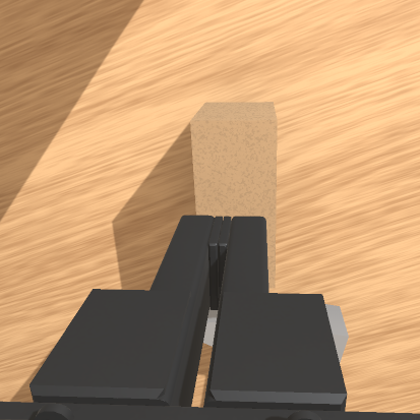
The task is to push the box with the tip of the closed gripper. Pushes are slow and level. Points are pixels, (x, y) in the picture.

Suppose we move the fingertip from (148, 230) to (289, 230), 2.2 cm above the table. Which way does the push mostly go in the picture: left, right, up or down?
right

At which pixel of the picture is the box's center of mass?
(238, 191)

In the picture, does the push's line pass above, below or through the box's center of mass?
Below it

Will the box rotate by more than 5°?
Yes
